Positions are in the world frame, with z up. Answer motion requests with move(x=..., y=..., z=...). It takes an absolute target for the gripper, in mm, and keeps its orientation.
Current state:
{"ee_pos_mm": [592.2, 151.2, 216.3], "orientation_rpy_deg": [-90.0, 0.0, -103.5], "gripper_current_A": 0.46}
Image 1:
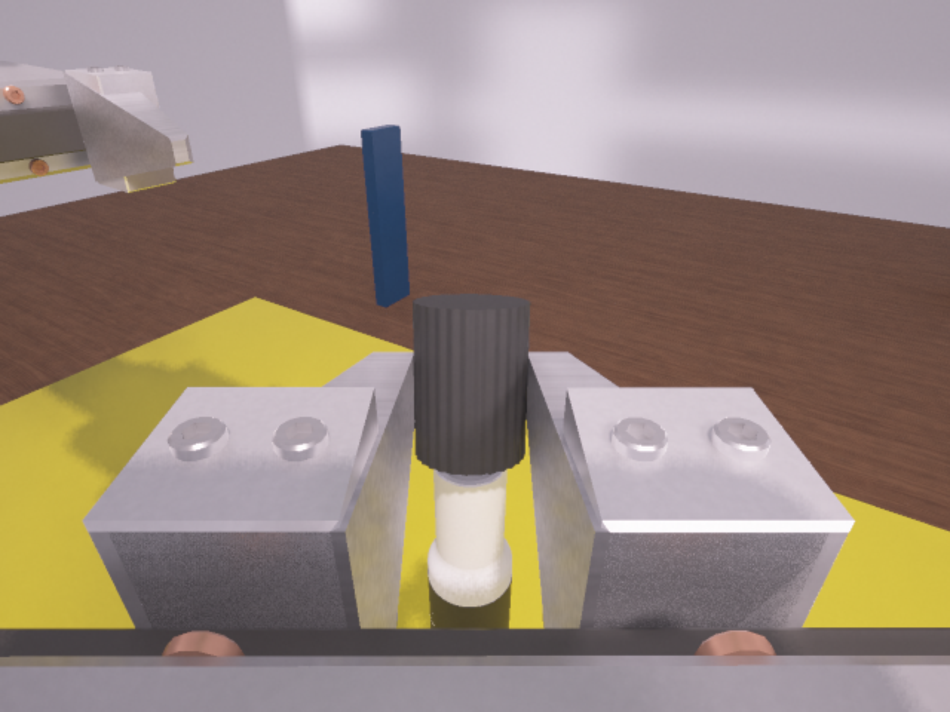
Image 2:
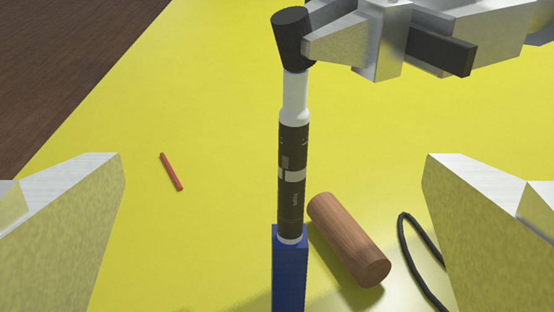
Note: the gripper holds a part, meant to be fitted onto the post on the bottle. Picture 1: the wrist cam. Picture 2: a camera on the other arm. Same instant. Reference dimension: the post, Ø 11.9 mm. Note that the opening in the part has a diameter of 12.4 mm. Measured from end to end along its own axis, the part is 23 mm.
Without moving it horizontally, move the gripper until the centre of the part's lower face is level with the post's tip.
move(x=592.2, y=151.2, z=212.8)
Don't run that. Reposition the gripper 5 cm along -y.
move(x=592.2, y=101.2, z=216.3)
